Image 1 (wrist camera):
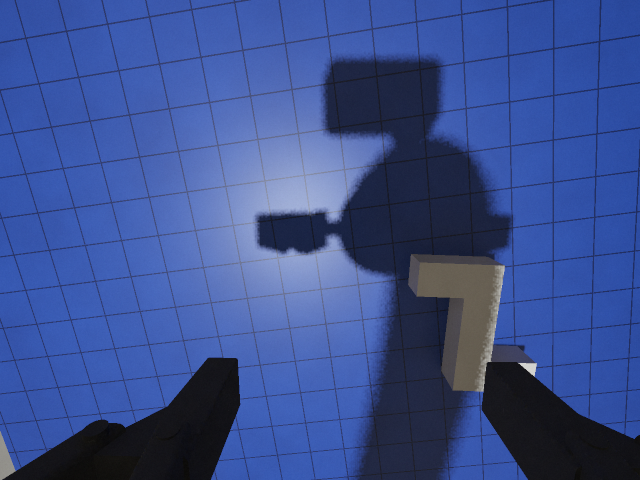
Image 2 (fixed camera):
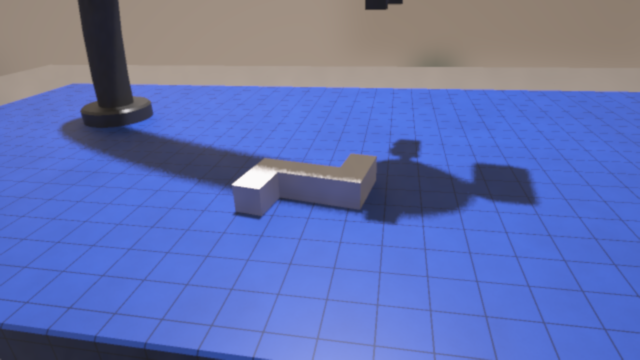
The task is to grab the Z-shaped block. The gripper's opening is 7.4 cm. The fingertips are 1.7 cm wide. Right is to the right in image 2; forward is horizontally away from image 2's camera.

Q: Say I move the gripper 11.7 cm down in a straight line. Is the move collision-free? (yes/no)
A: yes
